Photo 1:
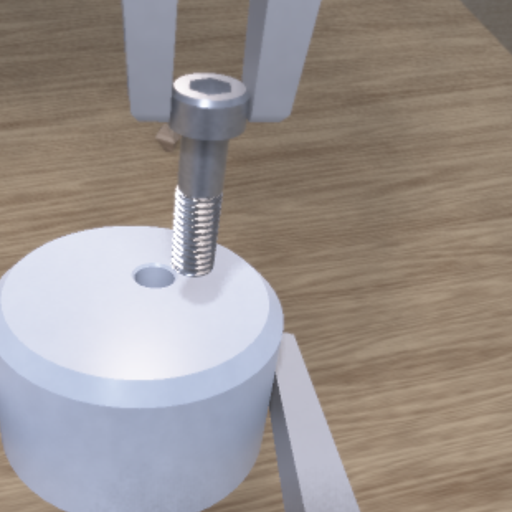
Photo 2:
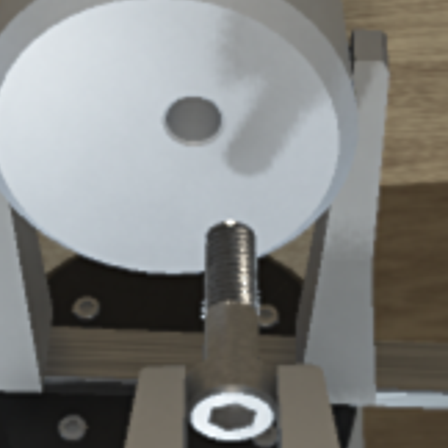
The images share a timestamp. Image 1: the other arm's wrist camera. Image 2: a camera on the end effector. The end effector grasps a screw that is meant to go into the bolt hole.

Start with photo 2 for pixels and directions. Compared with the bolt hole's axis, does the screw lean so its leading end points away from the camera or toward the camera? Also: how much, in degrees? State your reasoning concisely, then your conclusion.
If it were straight, the screw would be seen about 43° from end-on
It's seen about 46° from end-on
Its back end leans 46 - 43 = 3° away from the camera, so its leading end points toward the camera
So: toward, 3°

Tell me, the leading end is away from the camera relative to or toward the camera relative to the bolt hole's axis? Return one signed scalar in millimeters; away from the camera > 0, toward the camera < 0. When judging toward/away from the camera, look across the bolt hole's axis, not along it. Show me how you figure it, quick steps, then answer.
Photo 2: leading end at [230, 237], bolt hole at [193, 121]
Photo 1: leading end at [192, 265], bolt hole at [154, 275]
Let g be the gap along the axis, d the offset away from photo 2's camera, and s the offset to the right in photo 2
s ≈ 4.3 mm
In photo 2 it looks 13.0 mm out along the axis: 0.6 g + 0.8 d - 0.02 s = 13.0
In photo 1 it looks 1.6 mm out along the axis: 0.84 g - 0.54 d + 0.04 s = 1.6
Solving: g = 8.2 mm, d = 10.2 mm
So: 10.2
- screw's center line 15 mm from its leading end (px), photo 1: [202, 166]
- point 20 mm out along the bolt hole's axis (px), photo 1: [160, 154]
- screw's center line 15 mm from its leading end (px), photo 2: [231, 339]
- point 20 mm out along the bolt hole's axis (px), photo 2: [190, 241]
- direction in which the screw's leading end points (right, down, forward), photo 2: [-0.03, -0.76, 0.65]
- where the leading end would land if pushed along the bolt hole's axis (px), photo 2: [230, 190]
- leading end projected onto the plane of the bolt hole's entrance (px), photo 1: [188, 313]
